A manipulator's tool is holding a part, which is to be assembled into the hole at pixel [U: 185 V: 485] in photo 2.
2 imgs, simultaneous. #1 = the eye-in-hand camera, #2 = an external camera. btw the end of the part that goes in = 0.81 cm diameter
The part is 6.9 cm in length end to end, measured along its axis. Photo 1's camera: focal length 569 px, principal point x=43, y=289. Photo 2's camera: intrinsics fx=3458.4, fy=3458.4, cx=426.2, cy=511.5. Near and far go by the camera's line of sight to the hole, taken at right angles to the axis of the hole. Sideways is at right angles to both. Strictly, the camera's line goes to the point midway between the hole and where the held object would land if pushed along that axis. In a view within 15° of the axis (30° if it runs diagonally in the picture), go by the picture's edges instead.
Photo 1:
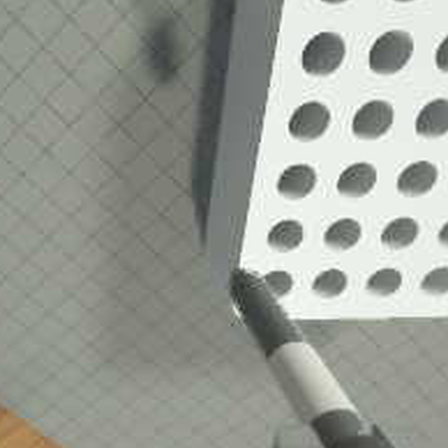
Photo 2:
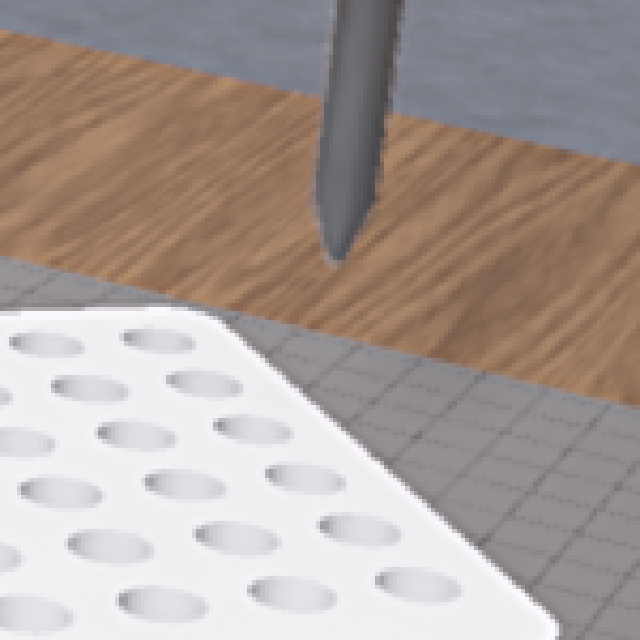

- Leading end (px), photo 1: x=236, y=270
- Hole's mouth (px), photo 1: x=372, y=120
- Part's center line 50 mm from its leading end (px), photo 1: x=331, y=425
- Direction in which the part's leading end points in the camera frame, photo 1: [0.00, -0.50, 0.86]
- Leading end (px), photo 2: x=335, y=264
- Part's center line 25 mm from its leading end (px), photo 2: x=362, y=54
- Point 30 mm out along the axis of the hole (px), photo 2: x=216, y=215
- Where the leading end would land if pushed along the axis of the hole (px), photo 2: x=321, y=372
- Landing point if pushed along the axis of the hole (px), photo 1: x=220, y=245

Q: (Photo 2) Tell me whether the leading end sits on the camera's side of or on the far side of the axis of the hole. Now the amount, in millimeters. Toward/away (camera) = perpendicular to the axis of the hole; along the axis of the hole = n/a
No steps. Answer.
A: Far side, 40.0 mm
